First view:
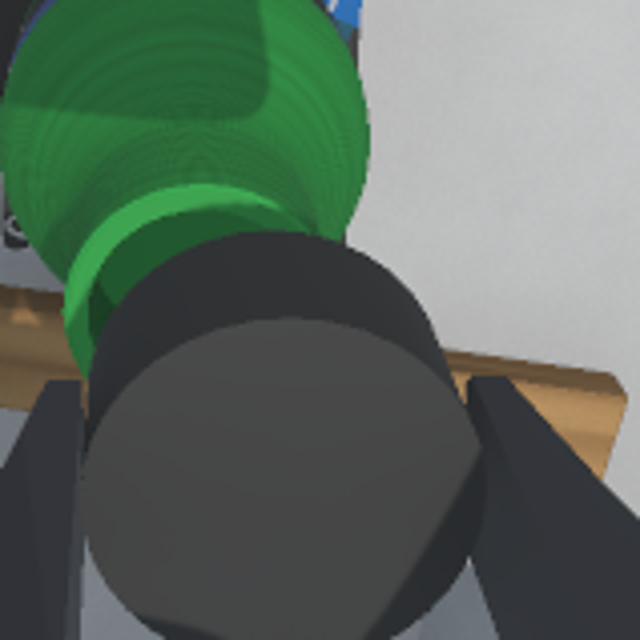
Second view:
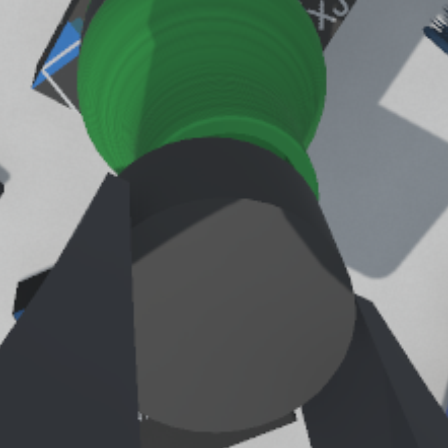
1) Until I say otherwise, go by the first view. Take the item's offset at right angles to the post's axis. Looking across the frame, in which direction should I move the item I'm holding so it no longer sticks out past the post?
To the left.
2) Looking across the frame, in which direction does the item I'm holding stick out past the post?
To the right.
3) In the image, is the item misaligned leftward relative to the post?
No
